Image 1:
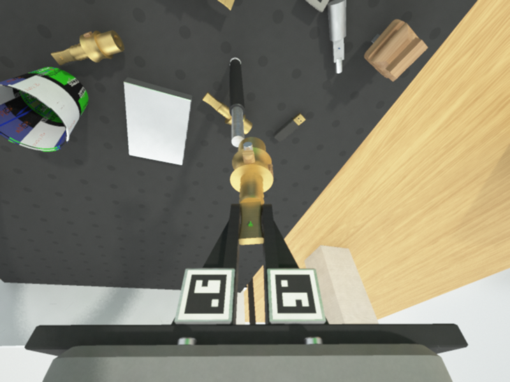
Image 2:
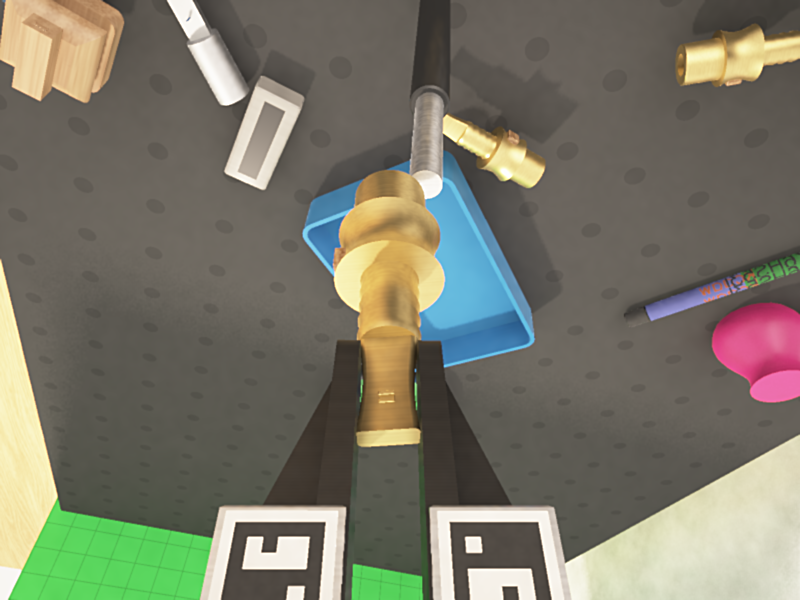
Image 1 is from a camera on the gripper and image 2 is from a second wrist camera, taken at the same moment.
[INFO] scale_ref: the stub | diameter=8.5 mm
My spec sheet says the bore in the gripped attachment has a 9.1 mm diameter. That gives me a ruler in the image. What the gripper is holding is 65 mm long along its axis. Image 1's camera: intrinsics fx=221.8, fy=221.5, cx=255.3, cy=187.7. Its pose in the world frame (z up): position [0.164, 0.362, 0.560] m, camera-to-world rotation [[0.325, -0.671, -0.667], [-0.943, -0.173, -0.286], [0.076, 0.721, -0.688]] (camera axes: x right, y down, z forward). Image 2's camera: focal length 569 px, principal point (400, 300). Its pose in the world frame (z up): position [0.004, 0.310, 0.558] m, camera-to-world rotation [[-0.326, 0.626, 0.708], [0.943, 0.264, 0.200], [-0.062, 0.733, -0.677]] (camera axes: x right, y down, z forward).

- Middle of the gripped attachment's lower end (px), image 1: (251, 148)
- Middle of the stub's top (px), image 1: (238, 141)
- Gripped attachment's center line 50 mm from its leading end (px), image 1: (251, 212)
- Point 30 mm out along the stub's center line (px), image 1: (239, 173)
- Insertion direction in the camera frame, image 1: [-0.08, -0.72, 0.69]
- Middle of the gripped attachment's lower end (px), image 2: (390, 198)
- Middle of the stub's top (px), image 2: (425, 184)
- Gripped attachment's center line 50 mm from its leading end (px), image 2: (388, 364)
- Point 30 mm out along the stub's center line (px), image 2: (420, 267)
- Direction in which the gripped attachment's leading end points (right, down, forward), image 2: [-0.01, -0.73, 0.68]
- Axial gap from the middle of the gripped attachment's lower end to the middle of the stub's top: 7.0 mm
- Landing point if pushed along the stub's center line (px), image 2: (392, 181)
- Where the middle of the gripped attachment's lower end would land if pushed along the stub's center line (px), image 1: (251, 141)

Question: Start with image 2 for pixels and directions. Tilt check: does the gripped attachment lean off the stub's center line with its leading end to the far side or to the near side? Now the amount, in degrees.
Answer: Far side, 1°

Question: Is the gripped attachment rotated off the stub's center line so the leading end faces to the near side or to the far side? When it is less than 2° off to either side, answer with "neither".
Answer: neither

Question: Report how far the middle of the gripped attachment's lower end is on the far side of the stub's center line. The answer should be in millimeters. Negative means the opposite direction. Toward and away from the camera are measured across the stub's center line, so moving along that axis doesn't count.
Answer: 0.0

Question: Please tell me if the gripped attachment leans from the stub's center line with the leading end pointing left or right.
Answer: Left

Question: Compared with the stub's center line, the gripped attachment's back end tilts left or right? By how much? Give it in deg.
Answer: Right, 4°

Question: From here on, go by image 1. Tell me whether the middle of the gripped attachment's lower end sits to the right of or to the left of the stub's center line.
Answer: Right

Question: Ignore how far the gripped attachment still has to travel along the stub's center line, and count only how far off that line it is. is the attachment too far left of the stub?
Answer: no
